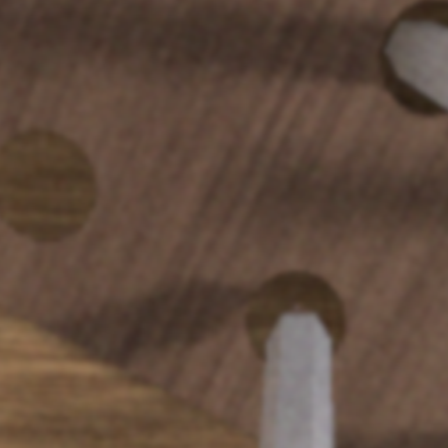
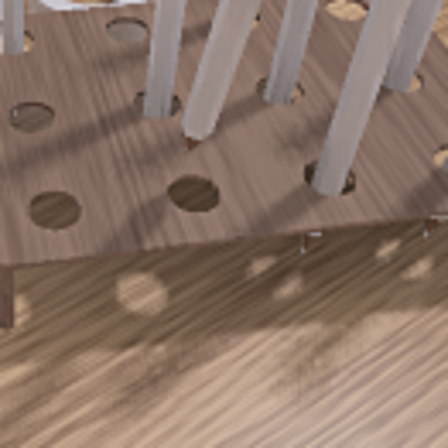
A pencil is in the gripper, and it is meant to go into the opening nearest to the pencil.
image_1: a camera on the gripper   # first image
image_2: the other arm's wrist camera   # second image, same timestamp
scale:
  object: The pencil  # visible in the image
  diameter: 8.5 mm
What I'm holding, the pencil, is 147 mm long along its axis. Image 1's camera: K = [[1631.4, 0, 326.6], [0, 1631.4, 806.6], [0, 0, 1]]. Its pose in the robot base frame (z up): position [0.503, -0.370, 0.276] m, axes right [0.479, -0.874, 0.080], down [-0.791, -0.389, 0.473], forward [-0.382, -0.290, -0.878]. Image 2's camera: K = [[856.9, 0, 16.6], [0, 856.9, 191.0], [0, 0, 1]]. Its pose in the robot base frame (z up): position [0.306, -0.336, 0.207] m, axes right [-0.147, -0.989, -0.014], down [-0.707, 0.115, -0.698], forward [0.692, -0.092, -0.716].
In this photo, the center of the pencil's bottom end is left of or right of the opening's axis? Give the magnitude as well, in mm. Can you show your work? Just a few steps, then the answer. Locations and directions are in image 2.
Leading end at (187, 153), opening at (194, 193)
Gap along the axis ≈ 11.9 mm
Pushed straight in, it lands at (182, 183)
Its miss has a component of 13.4 px left
Scale that way ≈ 3.6 px/mm
Offset = 13.4 / 3.6 = 3.7 mm
Answer: 3.7 mm left

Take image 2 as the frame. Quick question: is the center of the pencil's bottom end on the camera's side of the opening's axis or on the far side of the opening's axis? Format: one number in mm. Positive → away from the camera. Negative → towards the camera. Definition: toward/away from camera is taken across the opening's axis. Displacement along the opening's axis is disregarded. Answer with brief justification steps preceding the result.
Image 2: leading end at (187, 153), opening at (194, 193)
Image 1: leading end at (300, 306), opening at (295, 323)
Let g be the gap along the axis, d the offset away from image 2's camera, and s the offset to the right in image 2
s ≈ -3.7 mm
In image 2 it looks 10.4 mm out along the axis: 0.71 g + 0.71 d + 0.01 s = 10.4
In image 1 it looks 1.3 mm across the axis (right is positive): 0.93 d + 0.36 s = 1.3
Solving: g = 11.9 mm, d = 2.8 mm
Answer: 2.8

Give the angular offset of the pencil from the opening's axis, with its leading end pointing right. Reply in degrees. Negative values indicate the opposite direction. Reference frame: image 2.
-6

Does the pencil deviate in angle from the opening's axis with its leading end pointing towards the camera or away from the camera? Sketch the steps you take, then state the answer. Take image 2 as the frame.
If it were straight, the pencil would be seen about 48° from end-on
It's seen about 38° from end-on
Its tail end leans 48 - 38 = 10° towards the camera, so its leading end points away from the camera
Answer: Away
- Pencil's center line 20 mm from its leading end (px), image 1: (298, 367)
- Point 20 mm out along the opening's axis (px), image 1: (304, 354)
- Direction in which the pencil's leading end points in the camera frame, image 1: [0.00, -0.63, 0.78]
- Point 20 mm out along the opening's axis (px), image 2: (204, 140)
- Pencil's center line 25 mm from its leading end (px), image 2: (207, 95)
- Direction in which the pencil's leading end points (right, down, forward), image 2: [-0.03, 0.54, 0.84]
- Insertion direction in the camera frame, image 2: [0.01, 0.70, 0.72]
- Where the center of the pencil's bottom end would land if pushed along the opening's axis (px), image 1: (295, 290)

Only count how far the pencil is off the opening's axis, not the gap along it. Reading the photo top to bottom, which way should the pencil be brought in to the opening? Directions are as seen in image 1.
Toward the bottom

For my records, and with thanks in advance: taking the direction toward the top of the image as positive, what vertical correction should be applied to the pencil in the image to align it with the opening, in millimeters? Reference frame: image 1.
-4.7 mm
